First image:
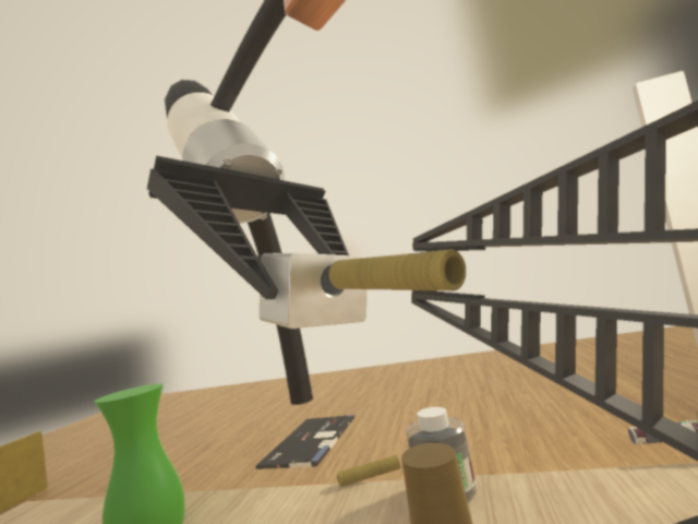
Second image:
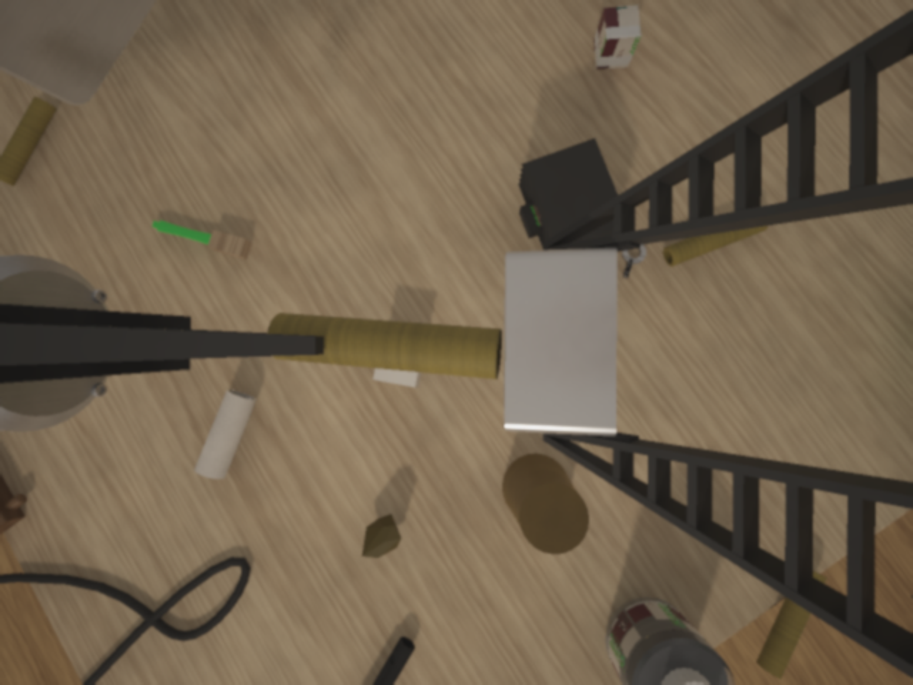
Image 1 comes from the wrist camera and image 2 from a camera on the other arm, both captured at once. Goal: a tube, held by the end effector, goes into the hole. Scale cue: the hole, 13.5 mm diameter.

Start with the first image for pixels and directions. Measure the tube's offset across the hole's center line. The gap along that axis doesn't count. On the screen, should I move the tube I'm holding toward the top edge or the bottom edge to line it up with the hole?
bottom
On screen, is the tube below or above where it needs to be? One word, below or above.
above
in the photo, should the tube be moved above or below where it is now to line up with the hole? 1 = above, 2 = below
2
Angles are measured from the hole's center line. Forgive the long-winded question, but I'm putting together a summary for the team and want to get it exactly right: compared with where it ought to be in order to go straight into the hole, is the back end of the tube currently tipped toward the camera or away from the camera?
Toward
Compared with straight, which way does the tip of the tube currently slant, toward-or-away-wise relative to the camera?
Away from the camera
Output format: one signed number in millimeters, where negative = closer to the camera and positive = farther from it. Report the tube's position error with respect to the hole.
2.2
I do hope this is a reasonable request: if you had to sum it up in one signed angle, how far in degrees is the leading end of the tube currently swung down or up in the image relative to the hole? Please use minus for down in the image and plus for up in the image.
-2.6°
